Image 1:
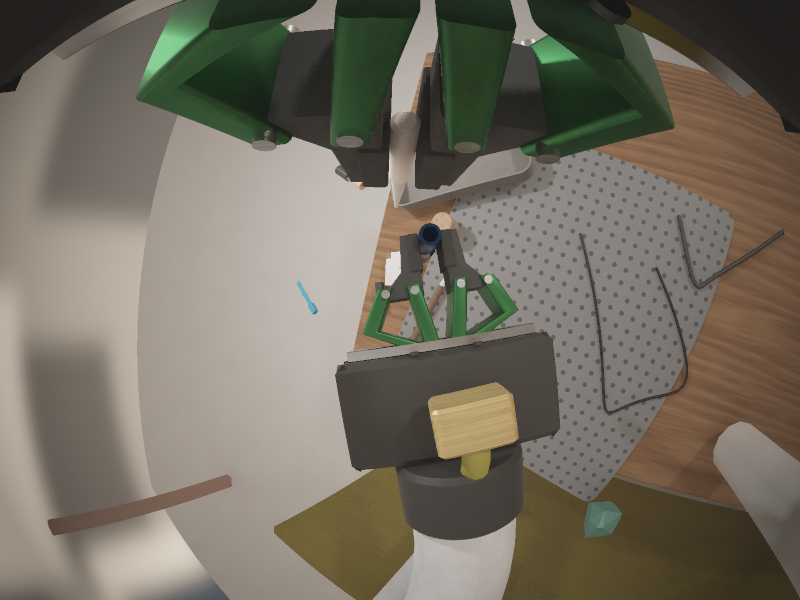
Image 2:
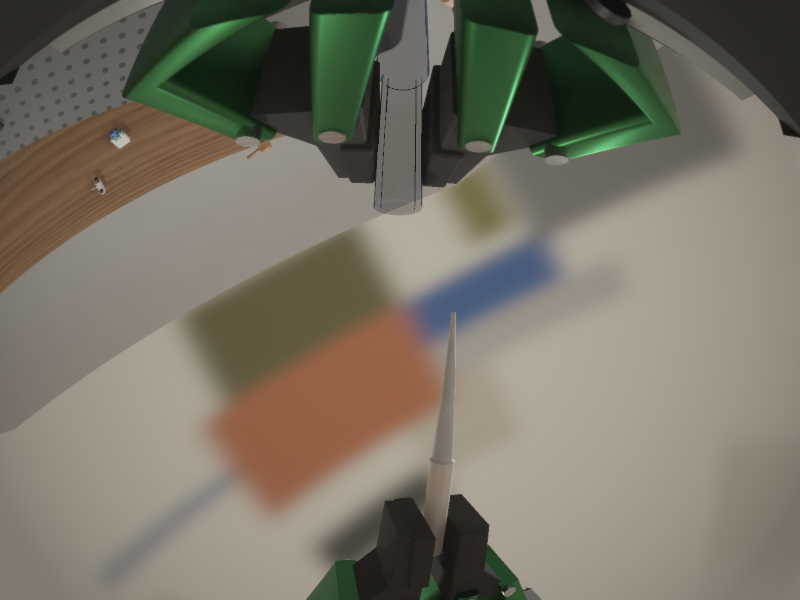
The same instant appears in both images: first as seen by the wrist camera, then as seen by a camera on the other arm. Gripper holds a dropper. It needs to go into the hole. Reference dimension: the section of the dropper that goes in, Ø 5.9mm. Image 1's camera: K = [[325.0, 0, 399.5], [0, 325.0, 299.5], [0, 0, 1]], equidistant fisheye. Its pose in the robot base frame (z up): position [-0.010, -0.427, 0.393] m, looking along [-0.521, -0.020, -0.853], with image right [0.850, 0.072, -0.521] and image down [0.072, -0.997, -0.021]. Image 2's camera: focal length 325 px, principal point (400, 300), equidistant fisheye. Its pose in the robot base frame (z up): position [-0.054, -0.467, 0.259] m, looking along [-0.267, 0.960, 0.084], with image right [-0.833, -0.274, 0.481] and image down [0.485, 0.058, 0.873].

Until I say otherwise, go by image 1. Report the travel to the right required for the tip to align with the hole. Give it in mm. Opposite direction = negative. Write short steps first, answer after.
Tip at (396, 207), hole at (430, 234)
Gap along the axis ≈ 24.2 mm
Pushed straight in, it lands at (396, 219)
Its miss has a component of 33.7 px to the left
Scale that way ≈ 1.96 px/mm
Offset = 33.7 / 1.96 = 17.2 mm
Final answer: 17.2
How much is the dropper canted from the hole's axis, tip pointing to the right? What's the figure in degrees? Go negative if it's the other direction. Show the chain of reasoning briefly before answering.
Tip at (396, 207)
50 mm back along its center line: (400, 163)
If it were straight, that would be at (394, 163)
The difference has a component of 6.5 px to the right
At about 3.44 px/mm, that's 6.5 / 3.44 = 1.9 mm
Its back end leans asin(1.9 / 50) = 2° that way, so its tip points to the left
Final answer: -2
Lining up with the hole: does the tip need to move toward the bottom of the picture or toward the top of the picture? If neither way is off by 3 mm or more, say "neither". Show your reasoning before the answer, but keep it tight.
Tip at (396, 207), hole at (430, 234)
Gap along the axis ≈ 24.2 mm
Pushed straight in, it lands at (396, 219)
Its miss has a component of 14.5 px toward the top of the picture
Scale that way ≈ 1.9 px/mm
Offset = 14.5 / 1.9 = 7.6 mm
Final answer: down
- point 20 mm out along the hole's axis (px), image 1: (434, 226)
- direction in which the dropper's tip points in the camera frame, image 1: [-0.04, -0.02, 1.00]
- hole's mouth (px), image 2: (397, 207)
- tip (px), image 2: (453, 312)
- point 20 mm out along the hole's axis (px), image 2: (395, 290)
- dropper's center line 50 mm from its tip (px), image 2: (438, 487)
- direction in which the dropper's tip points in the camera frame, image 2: [0.06, -1.00, 0.08]
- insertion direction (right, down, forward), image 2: [0.03, -1.00, 0.07]
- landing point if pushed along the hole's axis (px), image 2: (454, 223)
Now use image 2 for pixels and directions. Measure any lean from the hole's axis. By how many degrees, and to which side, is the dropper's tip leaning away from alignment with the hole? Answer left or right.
2 degrees, right
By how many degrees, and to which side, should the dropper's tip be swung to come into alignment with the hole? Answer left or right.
2 degrees, left
